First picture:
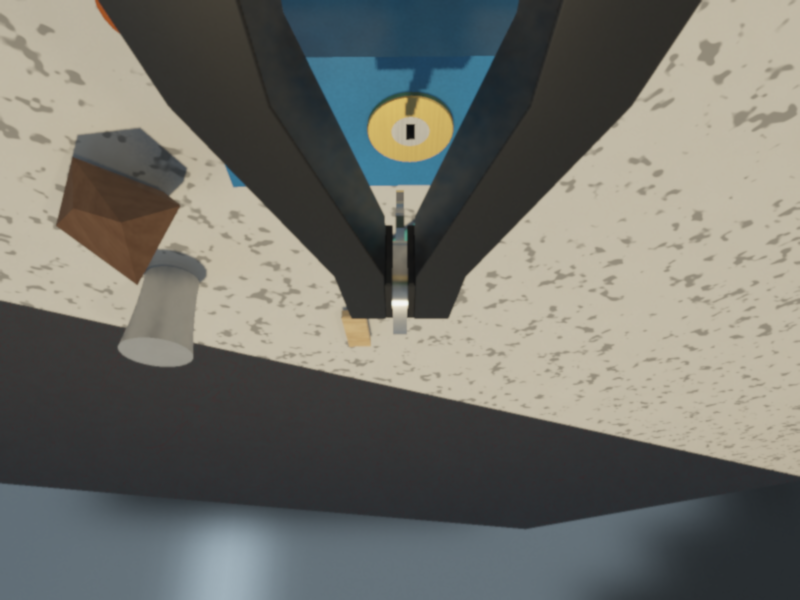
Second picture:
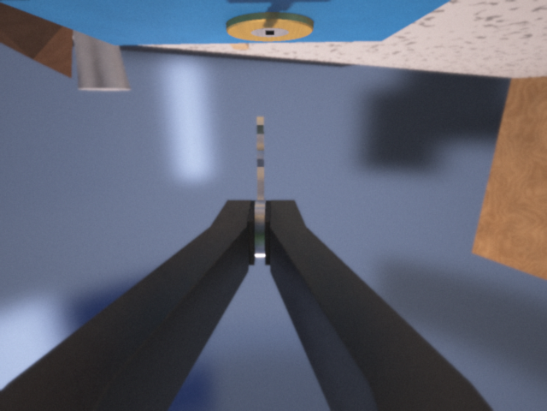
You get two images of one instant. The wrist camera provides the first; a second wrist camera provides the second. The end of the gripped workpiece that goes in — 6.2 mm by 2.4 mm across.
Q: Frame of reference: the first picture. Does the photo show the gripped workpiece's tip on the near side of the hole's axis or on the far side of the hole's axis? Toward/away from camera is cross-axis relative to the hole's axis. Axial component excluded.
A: Near side
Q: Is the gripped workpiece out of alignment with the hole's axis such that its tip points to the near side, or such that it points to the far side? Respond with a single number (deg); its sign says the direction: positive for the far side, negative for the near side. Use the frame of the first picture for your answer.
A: 12
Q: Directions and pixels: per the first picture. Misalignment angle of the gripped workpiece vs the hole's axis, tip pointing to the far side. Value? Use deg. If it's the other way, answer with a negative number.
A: 12
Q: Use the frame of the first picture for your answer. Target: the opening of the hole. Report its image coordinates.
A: (410, 131)
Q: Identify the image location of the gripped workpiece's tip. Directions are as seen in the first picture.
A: (400, 192)
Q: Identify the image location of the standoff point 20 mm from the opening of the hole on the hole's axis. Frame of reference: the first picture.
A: (411, 179)
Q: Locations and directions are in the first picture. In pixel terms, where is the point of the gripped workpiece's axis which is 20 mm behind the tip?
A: (400, 238)
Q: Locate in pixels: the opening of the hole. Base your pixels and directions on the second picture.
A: (269, 32)
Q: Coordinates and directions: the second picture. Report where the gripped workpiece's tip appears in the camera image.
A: (260, 117)
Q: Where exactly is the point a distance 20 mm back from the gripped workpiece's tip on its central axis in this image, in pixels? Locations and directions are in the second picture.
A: (260, 175)
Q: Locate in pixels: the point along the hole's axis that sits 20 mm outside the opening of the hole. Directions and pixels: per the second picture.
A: (270, 98)
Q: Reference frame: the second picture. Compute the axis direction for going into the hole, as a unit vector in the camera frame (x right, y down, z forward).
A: [-0.01, -0.95, -0.32]
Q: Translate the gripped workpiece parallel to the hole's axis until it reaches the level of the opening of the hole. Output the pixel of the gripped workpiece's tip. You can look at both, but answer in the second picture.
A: (258, 32)
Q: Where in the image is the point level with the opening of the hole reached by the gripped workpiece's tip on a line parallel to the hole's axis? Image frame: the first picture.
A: (398, 129)
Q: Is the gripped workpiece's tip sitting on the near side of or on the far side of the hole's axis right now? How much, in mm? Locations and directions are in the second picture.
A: 0.9 mm to the near side
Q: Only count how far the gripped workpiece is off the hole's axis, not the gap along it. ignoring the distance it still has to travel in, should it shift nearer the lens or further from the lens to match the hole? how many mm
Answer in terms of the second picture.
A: further from the lens, 0.9 mm
